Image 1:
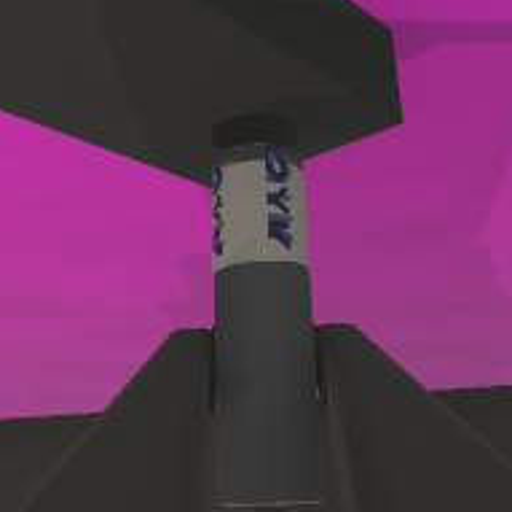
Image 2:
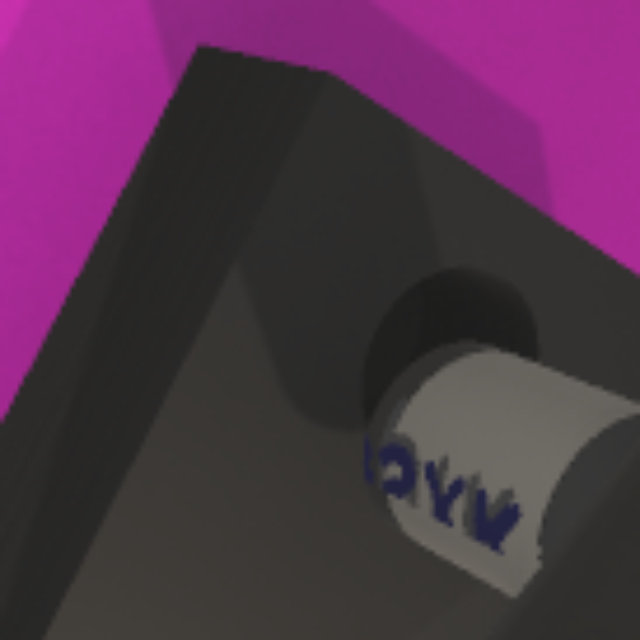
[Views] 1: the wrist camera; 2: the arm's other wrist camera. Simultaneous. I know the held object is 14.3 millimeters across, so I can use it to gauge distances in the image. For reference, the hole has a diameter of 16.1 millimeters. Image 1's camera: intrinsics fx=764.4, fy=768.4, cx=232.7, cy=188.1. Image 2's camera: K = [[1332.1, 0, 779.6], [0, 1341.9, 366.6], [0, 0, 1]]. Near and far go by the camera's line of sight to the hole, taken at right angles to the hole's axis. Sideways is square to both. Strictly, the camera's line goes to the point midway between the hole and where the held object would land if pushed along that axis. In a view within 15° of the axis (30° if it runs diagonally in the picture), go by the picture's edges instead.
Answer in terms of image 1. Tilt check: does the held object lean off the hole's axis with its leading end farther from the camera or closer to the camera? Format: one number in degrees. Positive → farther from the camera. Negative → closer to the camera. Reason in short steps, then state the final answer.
Leading end at (256, 161)
30 mm back along its center line: (265, 353)
If it were straight, that would be at (265, 353)
The difference has a component of 0.0 px farther from the camera
At about 1.24 px/mm, that's 0.0 / 1.24 = 0.0 mm
Its back end leans asin(0.0 / 30) = 0° that way
Final answer: 0
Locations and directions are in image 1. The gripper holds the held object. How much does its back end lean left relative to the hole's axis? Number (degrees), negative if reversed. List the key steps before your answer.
Leading end at (256, 161)
30 mm back along its center line: (265, 353)
If it were straight, that would be at (265, 353)
The difference has a component of 0.0 px left
At about 6.98 px/mm, that's 0.0 / 6.98 = 0.0 mm
Its back end leans asin(0.0 / 30) = 0° that way
Final answer: 0
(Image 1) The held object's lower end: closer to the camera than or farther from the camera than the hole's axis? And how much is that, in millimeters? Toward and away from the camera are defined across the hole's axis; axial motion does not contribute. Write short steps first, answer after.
Image 1: leading end at (256, 161), hole at (256, 135)
Image 2: leading end at (450, 439), hole at (455, 371)
Let g be the gap along the axis, d the offset away from image 1's camera, and s the offset to the right in image 1
s ≈ -0.1 mm
In image 1 it looks 4.0 mm out along the axis: 0.9 g + 0.44 d = 4.0
In image 2 it looks 4.5 mm across the axis (down is positive): -0.74 d - 0.67 s = 4.5
Solving: g = 7.4 mm, d = -6.0 mm
Final answer: 6.0 mm closer
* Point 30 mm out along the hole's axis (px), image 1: (263, 311)
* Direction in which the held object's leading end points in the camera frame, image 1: [-0.03, -0.93, 0.38]
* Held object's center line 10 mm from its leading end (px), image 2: (541, 483)
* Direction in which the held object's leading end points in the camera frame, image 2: [-0.75, -0.25, 0.61]
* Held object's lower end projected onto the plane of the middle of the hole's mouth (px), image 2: (390, 410)
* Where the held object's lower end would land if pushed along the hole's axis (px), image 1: (254, 119)
